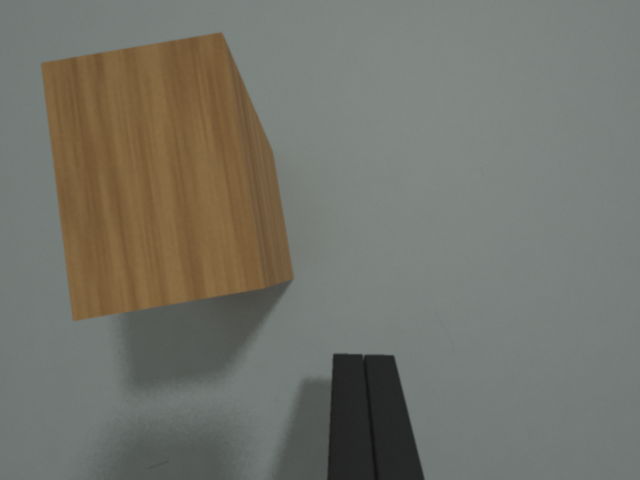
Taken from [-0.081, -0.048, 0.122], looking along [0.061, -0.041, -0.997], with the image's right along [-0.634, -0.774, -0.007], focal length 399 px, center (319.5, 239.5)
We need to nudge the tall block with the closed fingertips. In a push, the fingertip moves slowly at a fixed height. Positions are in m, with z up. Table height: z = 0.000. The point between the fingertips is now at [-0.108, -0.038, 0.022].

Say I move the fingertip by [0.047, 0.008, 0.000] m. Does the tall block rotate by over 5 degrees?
Yes.

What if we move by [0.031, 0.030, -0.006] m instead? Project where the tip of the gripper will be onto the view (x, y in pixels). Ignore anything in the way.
[193, 353]
